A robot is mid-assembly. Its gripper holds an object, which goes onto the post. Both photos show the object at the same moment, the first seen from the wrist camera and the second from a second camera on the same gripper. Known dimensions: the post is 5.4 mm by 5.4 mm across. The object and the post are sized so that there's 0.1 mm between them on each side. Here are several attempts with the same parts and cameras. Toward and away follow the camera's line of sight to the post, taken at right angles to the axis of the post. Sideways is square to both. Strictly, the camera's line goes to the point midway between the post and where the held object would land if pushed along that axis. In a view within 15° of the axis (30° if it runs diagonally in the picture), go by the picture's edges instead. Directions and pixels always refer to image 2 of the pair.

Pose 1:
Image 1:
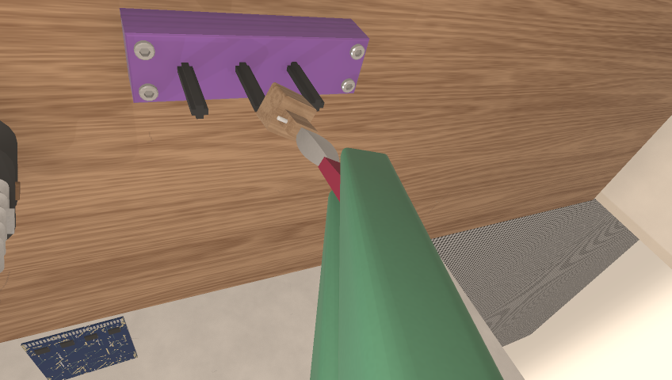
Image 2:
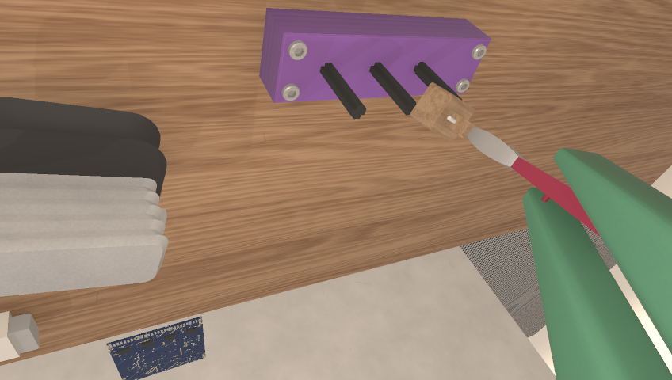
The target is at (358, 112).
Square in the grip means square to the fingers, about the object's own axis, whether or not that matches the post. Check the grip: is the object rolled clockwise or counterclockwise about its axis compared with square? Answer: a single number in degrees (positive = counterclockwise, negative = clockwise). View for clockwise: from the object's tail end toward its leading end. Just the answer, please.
-27
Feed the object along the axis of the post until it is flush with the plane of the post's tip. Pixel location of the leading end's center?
(425, 98)
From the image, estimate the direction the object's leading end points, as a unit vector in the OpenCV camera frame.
[-0.45, -0.55, 0.70]

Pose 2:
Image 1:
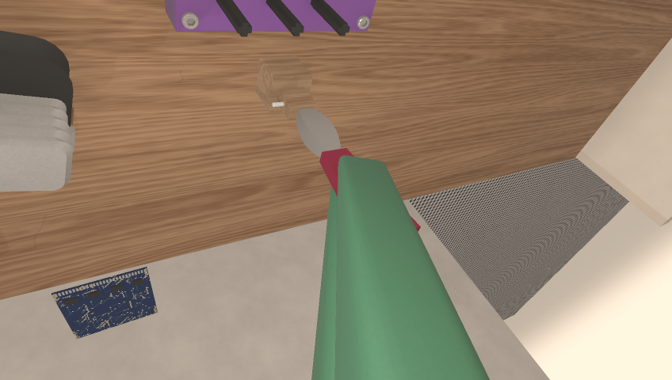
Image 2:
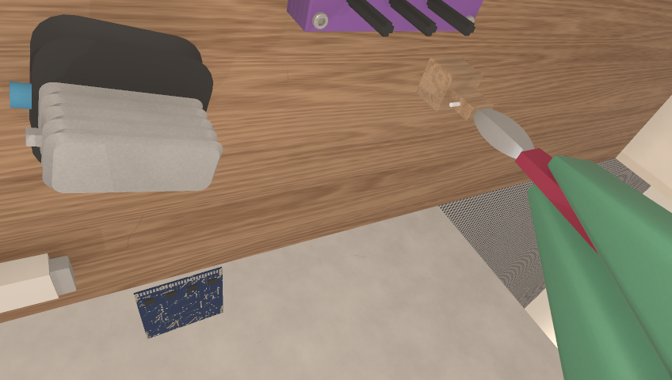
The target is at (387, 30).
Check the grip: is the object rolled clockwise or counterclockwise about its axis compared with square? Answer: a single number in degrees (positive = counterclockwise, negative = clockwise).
0
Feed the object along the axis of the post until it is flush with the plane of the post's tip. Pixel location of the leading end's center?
(387, 30)
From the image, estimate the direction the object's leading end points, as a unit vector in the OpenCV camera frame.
[-0.46, -0.68, 0.56]
